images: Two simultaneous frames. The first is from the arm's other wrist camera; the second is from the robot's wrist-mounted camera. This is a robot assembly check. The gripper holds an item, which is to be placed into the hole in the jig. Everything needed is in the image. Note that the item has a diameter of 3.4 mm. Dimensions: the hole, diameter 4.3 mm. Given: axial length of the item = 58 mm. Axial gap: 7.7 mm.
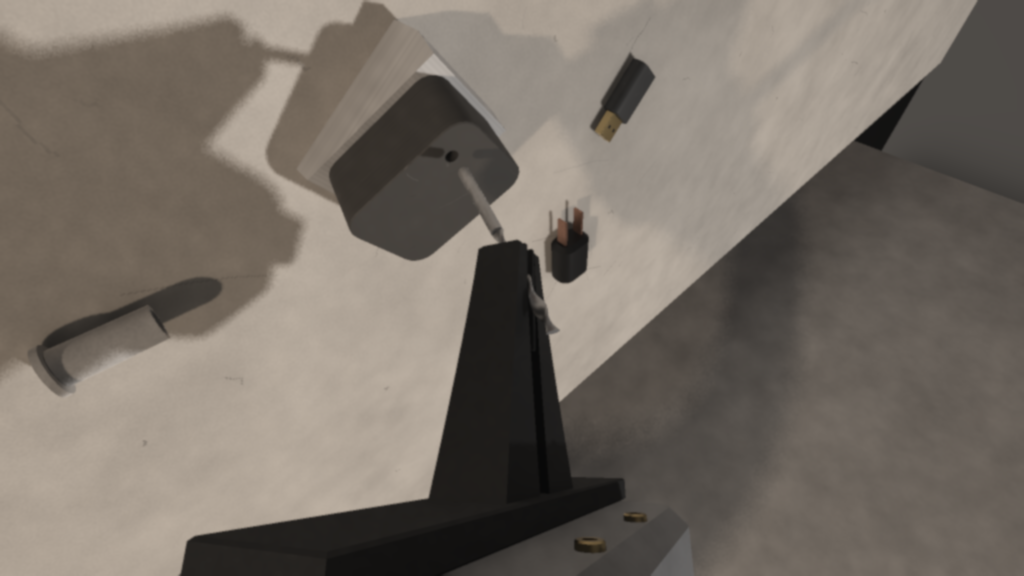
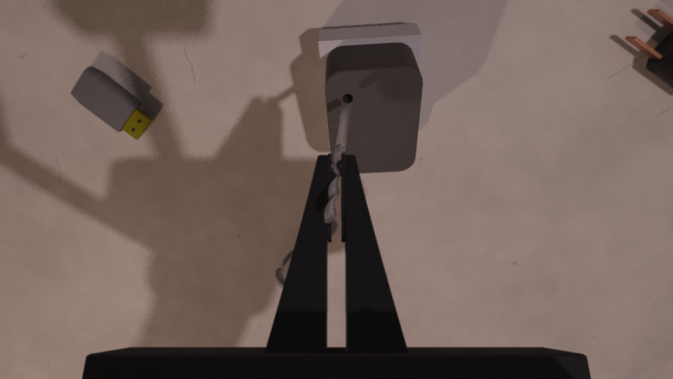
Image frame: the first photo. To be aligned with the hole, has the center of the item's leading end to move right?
No

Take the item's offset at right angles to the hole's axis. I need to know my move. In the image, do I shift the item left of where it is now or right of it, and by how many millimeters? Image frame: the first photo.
Left of it, 0.6 mm

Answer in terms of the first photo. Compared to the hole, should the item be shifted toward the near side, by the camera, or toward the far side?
Toward the far side, 0.7 mm.

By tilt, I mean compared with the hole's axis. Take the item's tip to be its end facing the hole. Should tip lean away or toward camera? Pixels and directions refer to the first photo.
toward

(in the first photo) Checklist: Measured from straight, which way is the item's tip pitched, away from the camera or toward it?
The tip is pitched 5° away from the camera.
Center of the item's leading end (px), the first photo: (463, 171)
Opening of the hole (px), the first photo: (451, 156)
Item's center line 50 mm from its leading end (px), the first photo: (537, 304)
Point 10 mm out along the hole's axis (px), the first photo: (465, 179)
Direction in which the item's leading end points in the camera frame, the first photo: [-0.39, -0.74, 0.55]
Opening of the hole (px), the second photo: (347, 98)
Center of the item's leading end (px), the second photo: (346, 107)
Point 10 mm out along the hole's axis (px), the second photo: (348, 112)
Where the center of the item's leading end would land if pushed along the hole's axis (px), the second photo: (346, 97)
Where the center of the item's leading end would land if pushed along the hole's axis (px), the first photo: (452, 153)
